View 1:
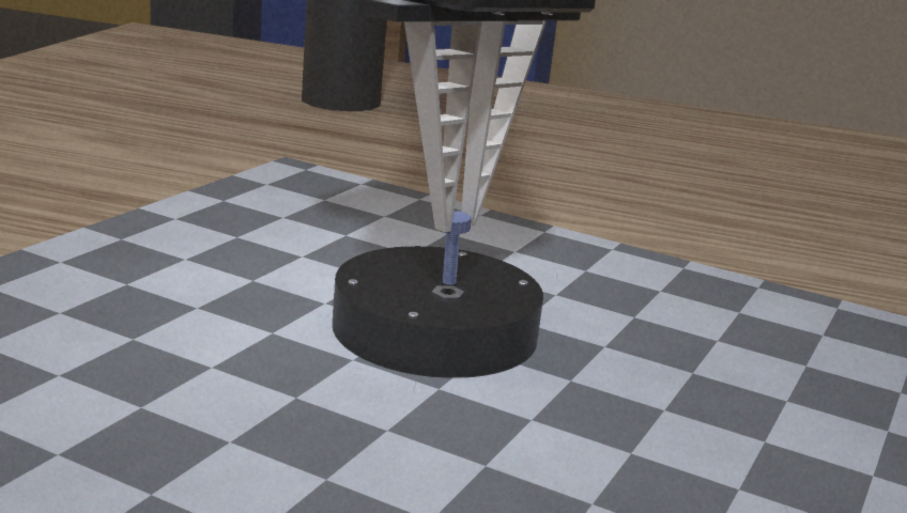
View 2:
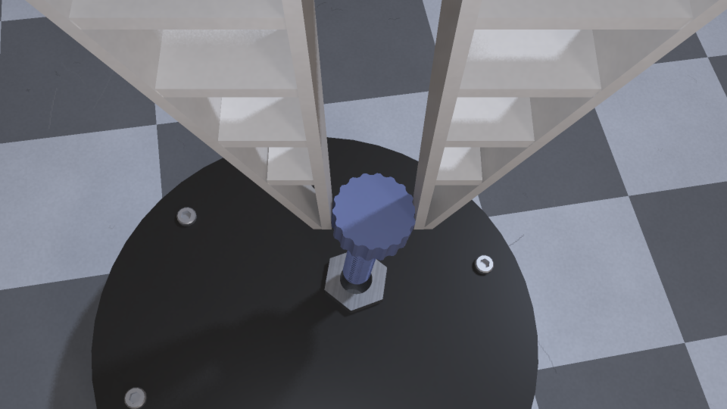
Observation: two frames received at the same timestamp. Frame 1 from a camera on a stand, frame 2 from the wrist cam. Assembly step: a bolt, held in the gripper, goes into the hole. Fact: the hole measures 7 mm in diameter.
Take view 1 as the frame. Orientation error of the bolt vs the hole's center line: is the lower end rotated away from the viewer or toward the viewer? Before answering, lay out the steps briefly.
If it were straight, the bolt would be seen about 68° from end-on
It's seen about 66° from end-on
Its upper end leans 68 - 66 = 2° toward the viewer, so its lower end points away from the viewer
So: Away
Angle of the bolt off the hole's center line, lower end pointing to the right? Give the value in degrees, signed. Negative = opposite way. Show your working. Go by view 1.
Lower end at (449, 282)
30 mm back along its center line: (454, 217)
If it were straight, that would be at (456, 217)
The difference has a component of 1.7 px to the left
At about 2.36 px/mm, that's 1.7 / 2.36 = 0.7 mm
Its upper end leans asin(0.7 / 30) = 1° that way, so its lower end points to the right
So: 1
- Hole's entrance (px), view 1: (448, 291)
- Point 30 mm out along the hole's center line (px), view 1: (454, 226)
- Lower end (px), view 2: (356, 271)
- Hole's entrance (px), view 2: (356, 278)
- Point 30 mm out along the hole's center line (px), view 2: (365, 222)
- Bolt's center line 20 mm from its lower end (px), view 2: (367, 234)
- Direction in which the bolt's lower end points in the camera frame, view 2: [-0.11, 0.43, 0.90]
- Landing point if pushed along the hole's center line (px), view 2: (355, 278)
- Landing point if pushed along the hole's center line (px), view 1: (448, 291)
